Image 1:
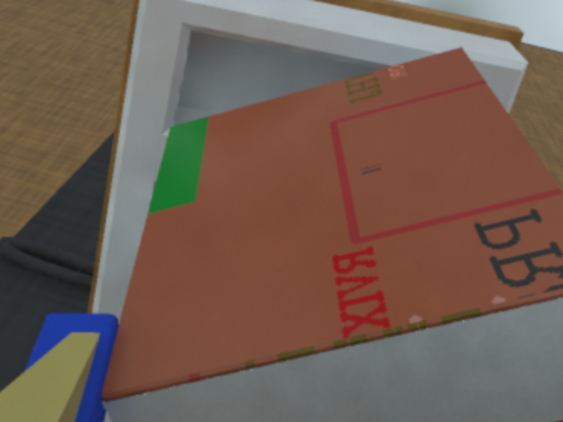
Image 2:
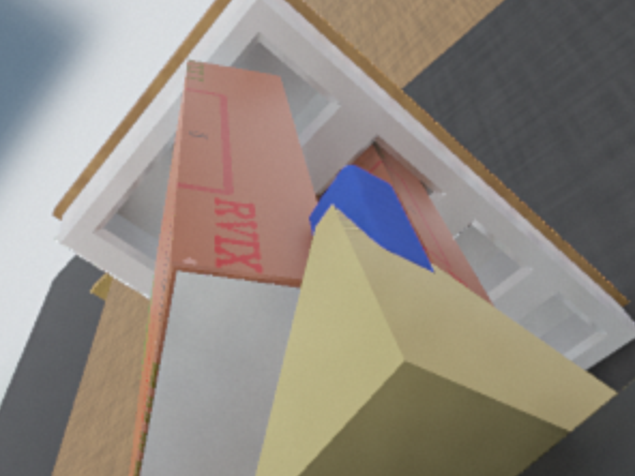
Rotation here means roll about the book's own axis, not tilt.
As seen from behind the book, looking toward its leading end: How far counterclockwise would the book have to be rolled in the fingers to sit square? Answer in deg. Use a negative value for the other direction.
-17.5

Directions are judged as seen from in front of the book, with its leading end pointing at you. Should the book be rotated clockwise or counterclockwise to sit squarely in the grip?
Counterclockwise

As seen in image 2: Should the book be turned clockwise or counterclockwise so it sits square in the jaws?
Clockwise

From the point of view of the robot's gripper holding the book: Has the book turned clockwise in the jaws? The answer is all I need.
No
